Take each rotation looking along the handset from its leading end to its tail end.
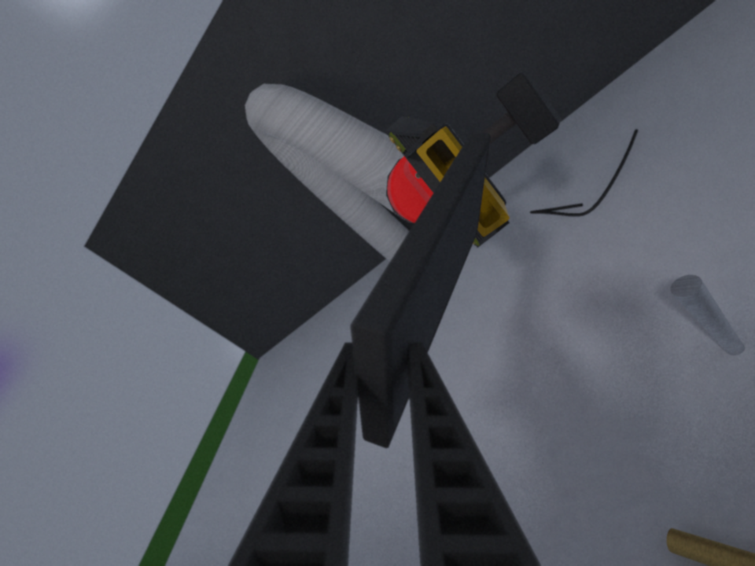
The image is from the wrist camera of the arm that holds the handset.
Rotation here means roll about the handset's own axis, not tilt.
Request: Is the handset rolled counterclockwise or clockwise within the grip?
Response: clockwise
